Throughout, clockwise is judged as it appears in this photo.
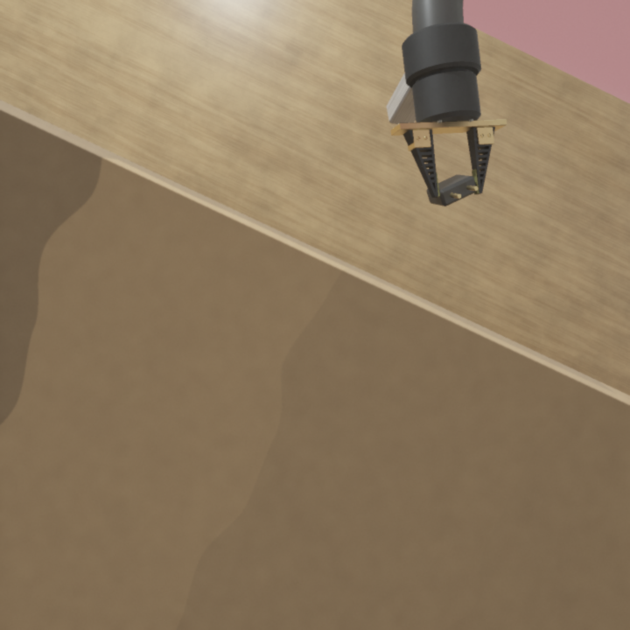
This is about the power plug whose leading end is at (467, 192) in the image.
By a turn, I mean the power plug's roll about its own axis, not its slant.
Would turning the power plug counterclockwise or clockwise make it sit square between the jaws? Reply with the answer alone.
clockwise
